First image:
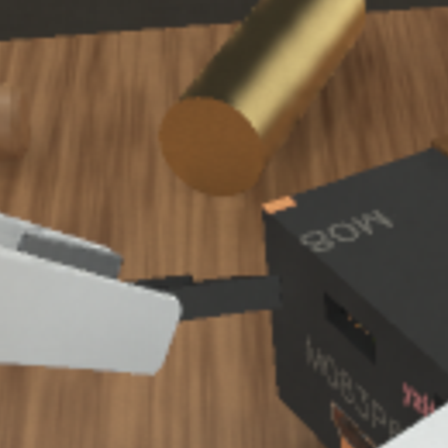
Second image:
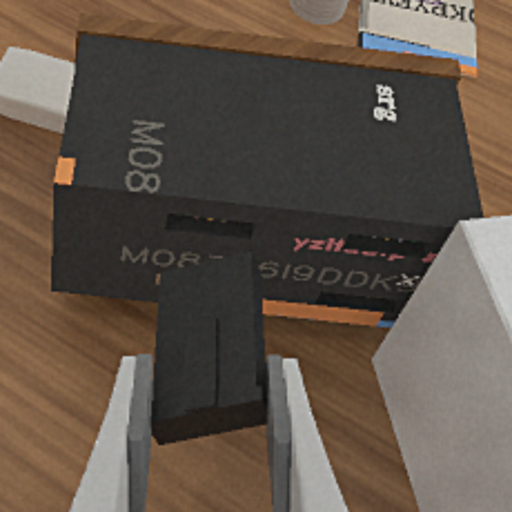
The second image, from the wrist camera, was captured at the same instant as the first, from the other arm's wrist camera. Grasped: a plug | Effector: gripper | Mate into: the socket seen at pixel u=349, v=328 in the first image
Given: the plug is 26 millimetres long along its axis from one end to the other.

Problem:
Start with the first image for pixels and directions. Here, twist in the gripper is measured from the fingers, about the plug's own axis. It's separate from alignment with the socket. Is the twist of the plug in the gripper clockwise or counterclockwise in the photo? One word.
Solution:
counterclockwise
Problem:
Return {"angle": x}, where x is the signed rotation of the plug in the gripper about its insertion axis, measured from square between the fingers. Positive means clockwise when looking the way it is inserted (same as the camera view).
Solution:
{"angle": -20}
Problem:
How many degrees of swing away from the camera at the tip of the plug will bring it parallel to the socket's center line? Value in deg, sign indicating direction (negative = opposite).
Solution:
-8
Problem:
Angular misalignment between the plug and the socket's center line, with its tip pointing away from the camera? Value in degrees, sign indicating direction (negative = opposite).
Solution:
8
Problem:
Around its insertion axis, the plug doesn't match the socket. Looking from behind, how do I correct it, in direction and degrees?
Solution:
Clockwise by 28°
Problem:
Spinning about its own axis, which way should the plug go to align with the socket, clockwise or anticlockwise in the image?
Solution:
It should go clockwise.
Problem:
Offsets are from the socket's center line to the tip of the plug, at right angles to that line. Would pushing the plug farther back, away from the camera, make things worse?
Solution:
No
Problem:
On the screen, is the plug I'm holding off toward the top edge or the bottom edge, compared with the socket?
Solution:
top
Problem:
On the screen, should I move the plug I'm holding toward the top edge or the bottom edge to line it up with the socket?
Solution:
bottom
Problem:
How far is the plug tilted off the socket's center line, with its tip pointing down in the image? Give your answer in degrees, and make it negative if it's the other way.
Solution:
11
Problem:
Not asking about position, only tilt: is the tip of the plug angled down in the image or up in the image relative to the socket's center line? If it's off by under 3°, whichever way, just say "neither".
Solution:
down
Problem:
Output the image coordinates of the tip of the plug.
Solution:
(258, 291)
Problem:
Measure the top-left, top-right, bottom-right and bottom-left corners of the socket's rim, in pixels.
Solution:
(323, 290), (375, 337), (376, 366), (325, 318)
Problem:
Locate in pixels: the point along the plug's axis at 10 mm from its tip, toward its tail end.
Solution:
(200, 298)
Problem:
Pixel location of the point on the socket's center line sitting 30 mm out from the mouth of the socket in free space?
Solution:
(184, 390)
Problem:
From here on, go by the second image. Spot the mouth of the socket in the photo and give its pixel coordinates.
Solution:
(210, 226)
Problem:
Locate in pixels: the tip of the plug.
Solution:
(210, 270)
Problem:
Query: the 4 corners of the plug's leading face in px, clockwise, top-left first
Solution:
(160, 271), (250, 249), (260, 269), (171, 290)
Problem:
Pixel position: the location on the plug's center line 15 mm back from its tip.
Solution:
(209, 350)
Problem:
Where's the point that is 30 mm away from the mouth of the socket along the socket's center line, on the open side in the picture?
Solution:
(203, 393)
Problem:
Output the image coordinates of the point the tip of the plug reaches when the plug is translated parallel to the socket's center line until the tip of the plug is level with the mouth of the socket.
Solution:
(213, 189)
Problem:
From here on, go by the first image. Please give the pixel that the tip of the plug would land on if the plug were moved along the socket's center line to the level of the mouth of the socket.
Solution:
(342, 260)
